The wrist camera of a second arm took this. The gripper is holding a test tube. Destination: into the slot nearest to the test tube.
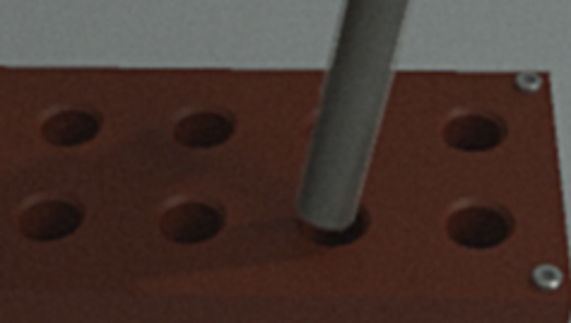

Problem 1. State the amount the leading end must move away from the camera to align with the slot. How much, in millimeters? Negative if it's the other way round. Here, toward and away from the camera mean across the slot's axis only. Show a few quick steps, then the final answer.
Leading end at (322, 215), slot at (333, 220)
Gap along the axis ≈ 4.6 mm
Pushed straight in, it lands at (322, 232)
Its miss has a component of 12.3 px closer to the camera
Scale that way ≈ 3.25 px/mm
Offset = 12.3 / 3.25 = 3.8 mm
Final answer: +3.8

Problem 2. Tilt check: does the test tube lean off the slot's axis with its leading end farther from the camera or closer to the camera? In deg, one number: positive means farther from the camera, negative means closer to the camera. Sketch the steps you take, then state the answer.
If it were straight, the test tube would be seen about 49° from end-on
It's seen about 62° from end-on
Its top leans 62 - 49 = 13° farther from the camera, so its leading end points closer to the camera
Final answer: -13

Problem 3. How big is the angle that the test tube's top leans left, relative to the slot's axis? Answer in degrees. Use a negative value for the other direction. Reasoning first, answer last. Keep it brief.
Leading end at (322, 215)
30 mm back along its center line: (358, 74)
If it were straight, that would be at (323, 88)
The difference has a component of 35.9 px right
At about 5.29 px/mm, that's 35.9 / 5.29 = 6.8 mm
Its top leans asin(6.8 / 30) = 13° that way, so its leading end points left
Final answer: -13

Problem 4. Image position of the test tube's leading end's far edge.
(321, 201)

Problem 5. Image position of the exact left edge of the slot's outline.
(301, 220)
